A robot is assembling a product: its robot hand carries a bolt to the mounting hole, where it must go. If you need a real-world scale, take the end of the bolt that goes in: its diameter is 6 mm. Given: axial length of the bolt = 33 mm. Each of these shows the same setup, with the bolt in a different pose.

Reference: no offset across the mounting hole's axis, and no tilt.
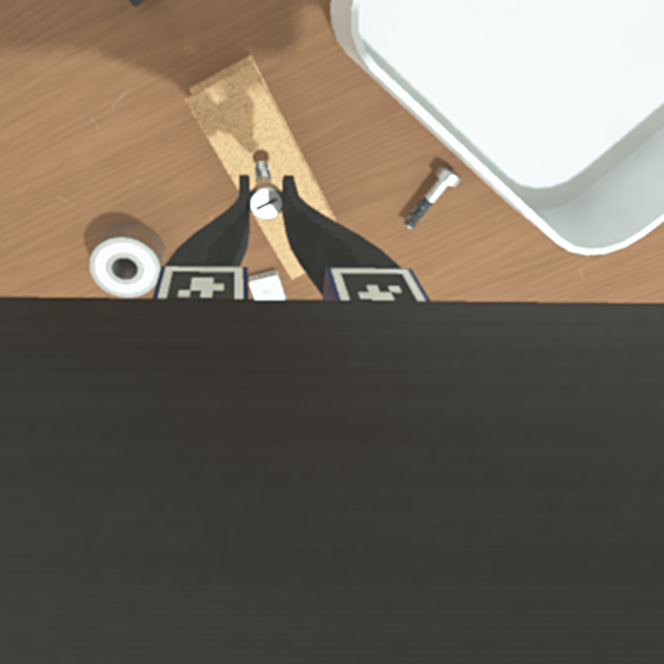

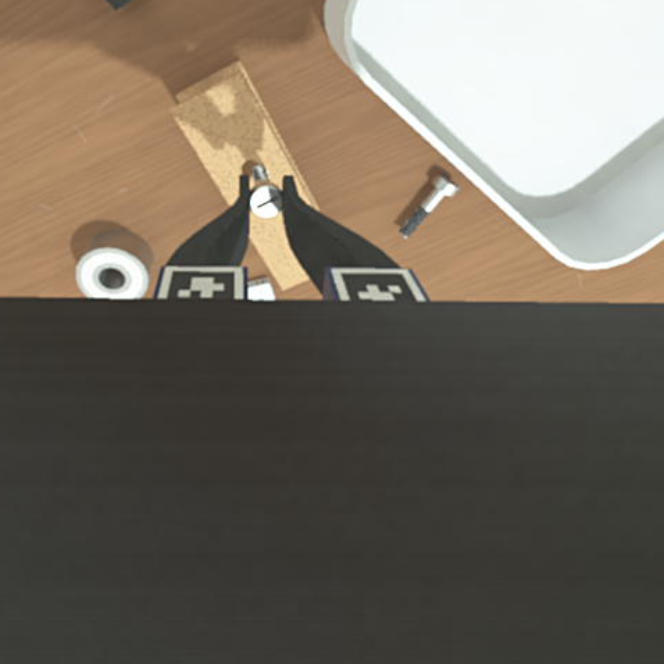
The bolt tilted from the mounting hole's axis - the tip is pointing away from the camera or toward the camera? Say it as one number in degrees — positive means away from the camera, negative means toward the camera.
7
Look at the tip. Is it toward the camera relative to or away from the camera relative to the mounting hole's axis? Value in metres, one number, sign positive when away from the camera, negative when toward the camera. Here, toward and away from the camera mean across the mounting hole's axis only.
0.0004
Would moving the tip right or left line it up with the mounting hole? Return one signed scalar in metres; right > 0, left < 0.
-0.0037
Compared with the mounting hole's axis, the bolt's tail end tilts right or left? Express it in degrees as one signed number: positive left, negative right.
-2
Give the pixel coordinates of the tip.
(259, 172)
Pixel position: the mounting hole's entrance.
(249, 169)

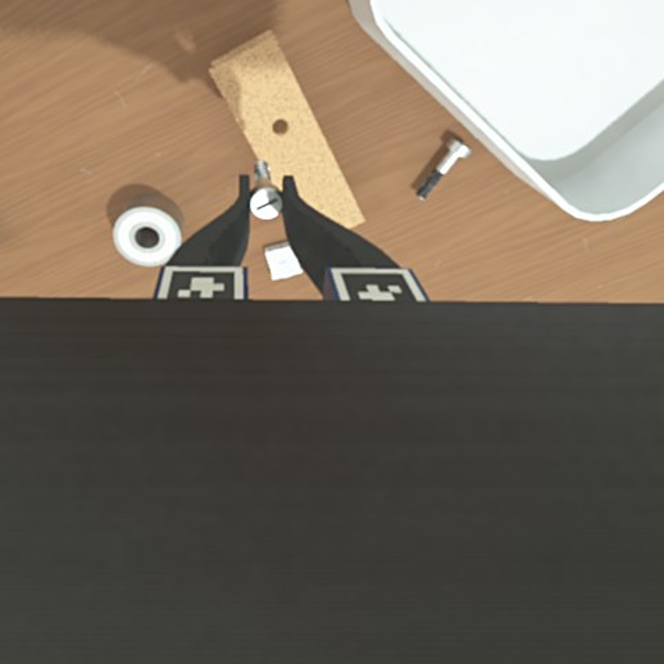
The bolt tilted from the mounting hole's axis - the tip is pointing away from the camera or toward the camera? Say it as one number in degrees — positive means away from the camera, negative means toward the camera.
-1
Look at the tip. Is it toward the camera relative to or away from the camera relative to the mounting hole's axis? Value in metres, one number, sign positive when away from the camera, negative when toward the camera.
0.0066
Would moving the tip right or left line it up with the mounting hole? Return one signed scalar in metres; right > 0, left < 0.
0.0109
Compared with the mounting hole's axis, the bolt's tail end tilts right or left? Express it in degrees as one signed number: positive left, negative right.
0
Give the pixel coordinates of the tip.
(261, 166)
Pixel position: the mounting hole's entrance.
(280, 127)

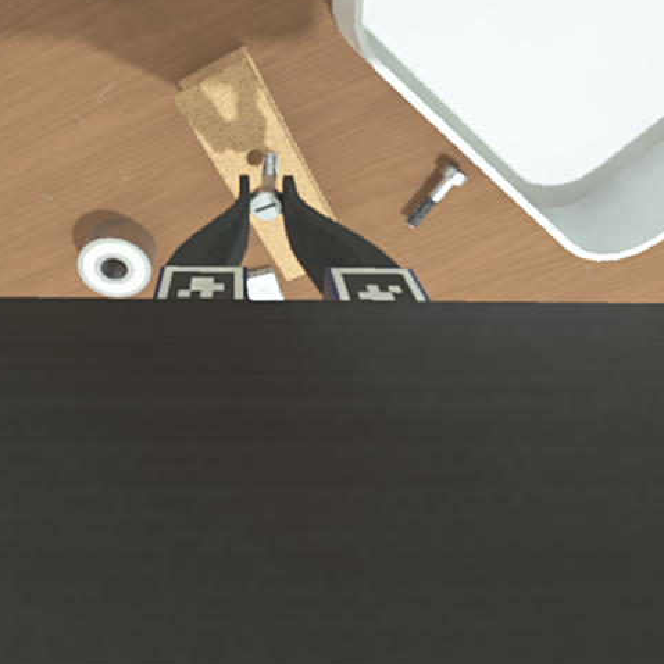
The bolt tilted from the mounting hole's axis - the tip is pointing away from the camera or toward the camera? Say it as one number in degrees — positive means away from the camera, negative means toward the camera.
-5
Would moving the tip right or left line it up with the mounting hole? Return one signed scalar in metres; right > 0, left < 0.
-0.0063
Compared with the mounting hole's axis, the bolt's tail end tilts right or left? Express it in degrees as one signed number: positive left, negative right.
7
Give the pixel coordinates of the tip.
(271, 158)
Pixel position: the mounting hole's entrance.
(255, 158)

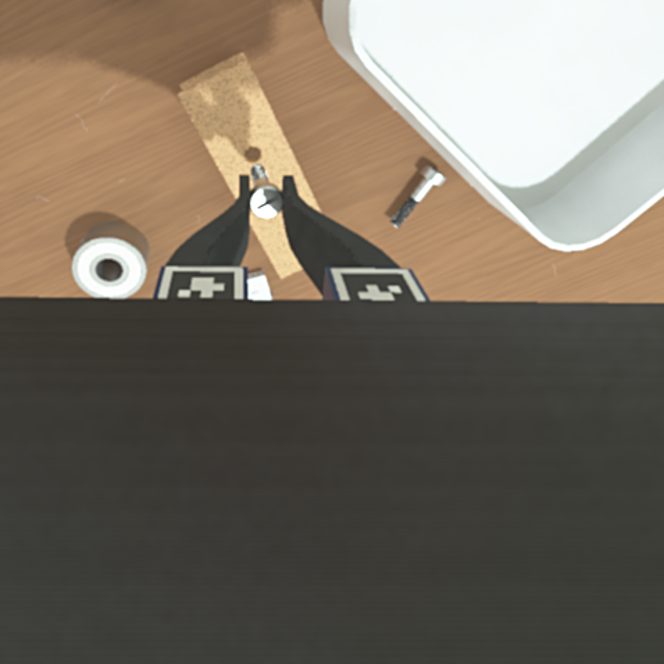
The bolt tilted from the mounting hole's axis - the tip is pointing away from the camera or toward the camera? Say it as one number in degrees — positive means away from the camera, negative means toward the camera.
2
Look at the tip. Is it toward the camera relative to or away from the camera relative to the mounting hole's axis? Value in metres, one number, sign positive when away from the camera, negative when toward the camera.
0.0031
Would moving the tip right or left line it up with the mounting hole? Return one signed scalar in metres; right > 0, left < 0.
0.0000
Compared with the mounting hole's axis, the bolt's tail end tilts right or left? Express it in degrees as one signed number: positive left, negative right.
0
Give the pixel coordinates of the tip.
(257, 170)
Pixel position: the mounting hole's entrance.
(253, 154)

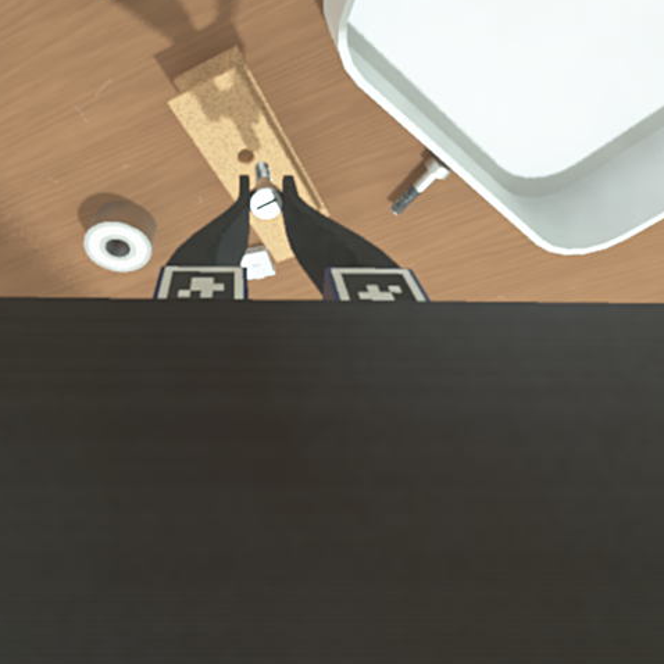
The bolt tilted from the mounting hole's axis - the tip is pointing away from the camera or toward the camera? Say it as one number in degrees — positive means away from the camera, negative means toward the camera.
12
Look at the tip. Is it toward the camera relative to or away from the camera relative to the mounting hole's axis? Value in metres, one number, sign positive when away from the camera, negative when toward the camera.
-0.0010
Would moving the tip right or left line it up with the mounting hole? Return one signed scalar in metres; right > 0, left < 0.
-0.0066
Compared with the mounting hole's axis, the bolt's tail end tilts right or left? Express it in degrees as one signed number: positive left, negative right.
-2
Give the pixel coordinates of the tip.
(261, 168)
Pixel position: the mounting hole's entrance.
(245, 156)

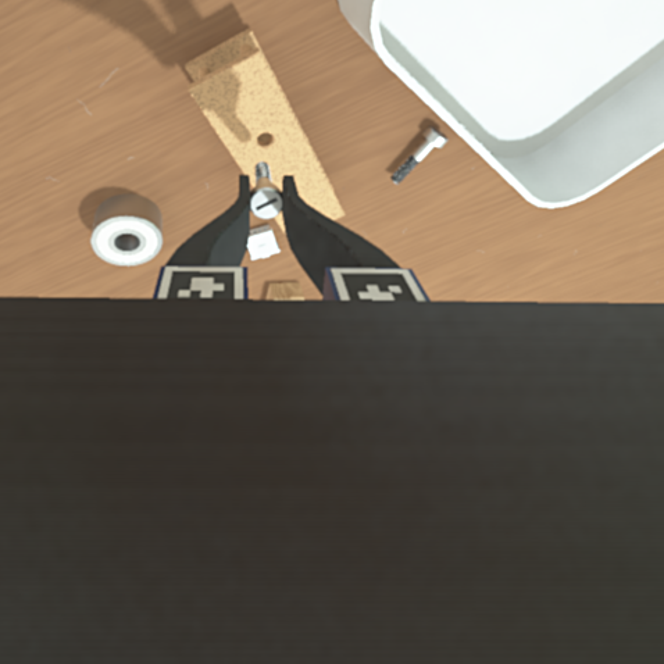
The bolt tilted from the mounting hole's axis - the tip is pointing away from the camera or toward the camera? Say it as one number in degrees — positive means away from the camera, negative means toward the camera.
17
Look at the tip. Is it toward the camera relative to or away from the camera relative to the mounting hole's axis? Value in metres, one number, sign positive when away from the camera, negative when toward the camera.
0.0023
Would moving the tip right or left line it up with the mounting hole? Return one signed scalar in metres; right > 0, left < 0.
0.0045
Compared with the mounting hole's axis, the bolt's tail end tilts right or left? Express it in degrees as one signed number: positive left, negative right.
3
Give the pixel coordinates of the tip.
(261, 168)
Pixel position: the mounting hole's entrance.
(265, 140)

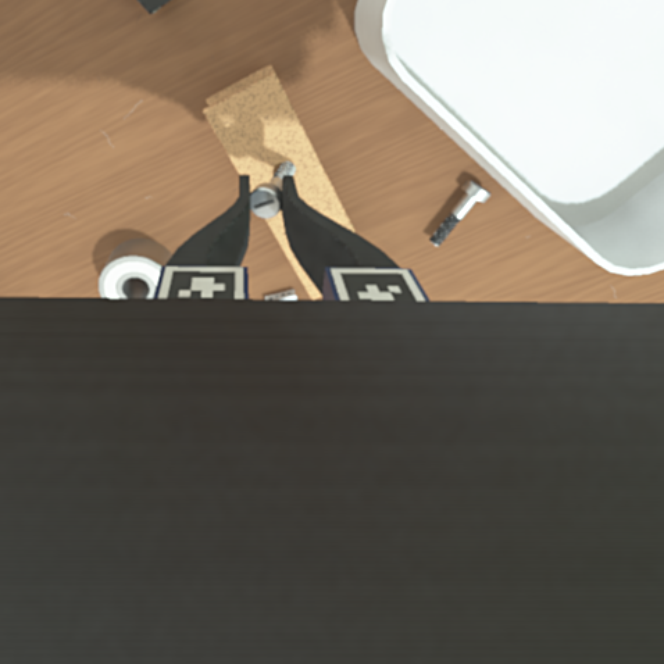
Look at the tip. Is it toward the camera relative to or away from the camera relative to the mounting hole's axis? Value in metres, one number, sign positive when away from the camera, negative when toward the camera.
-0.0014
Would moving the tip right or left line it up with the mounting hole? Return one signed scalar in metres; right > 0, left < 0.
-0.0030
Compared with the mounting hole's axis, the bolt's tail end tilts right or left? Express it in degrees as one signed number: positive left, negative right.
20
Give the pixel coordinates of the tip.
(288, 168)
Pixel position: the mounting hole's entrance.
(281, 172)
